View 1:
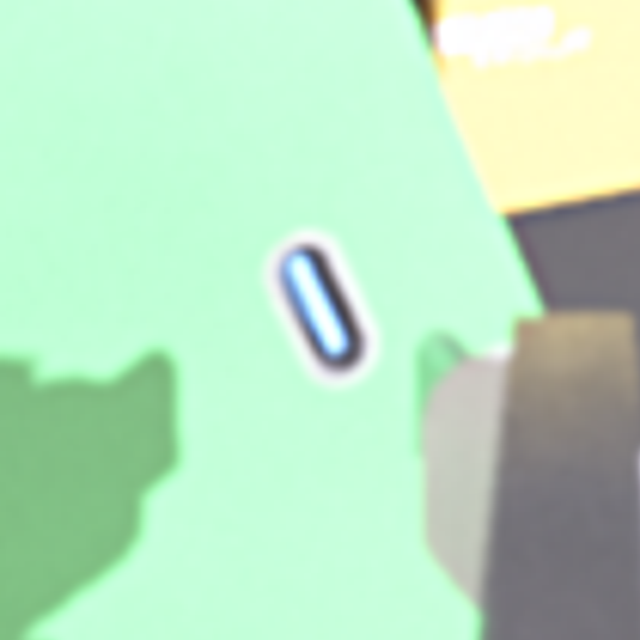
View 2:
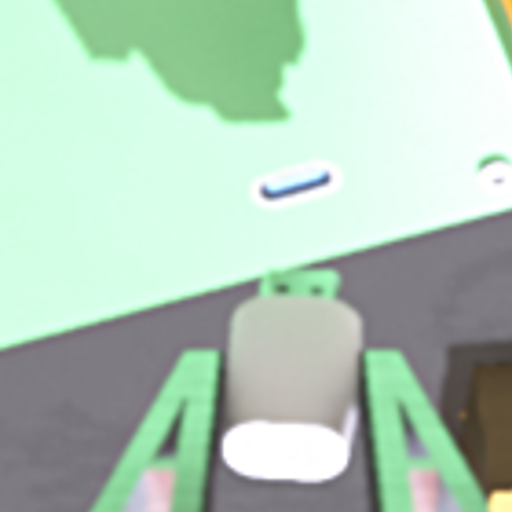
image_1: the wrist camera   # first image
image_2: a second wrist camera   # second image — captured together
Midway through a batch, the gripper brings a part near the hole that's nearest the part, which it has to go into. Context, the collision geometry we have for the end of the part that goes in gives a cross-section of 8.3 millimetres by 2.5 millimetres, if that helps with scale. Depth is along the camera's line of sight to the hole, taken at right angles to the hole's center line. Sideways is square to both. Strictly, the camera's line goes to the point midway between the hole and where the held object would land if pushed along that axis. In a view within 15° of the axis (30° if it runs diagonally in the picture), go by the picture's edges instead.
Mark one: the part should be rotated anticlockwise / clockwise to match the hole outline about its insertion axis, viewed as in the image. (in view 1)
anticlockwise
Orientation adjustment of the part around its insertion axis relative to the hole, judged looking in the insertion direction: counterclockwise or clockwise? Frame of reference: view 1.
counterclockwise
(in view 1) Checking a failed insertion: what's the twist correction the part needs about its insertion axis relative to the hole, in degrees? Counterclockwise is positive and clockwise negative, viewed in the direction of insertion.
22°
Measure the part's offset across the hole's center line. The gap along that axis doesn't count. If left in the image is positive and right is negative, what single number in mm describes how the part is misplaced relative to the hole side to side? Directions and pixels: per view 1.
-1.0 mm
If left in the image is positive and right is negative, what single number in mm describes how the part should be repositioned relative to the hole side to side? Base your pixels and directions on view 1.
+1.0 mm
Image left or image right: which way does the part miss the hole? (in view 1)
Image right
